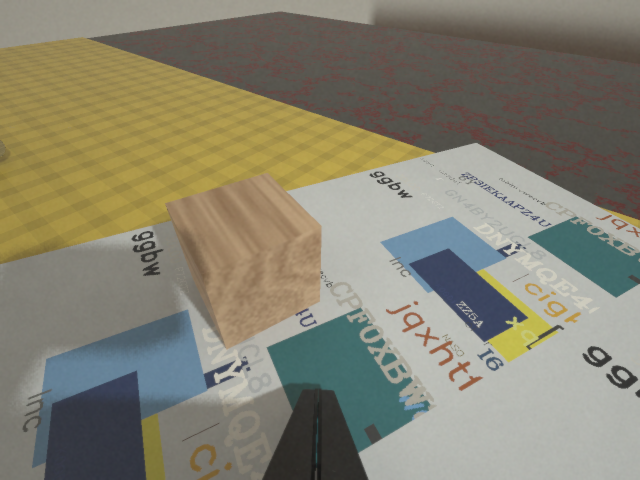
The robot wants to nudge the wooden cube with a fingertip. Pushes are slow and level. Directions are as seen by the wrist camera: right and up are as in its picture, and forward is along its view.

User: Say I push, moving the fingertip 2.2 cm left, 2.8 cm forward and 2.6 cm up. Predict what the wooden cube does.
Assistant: It slides along with almost no turn.
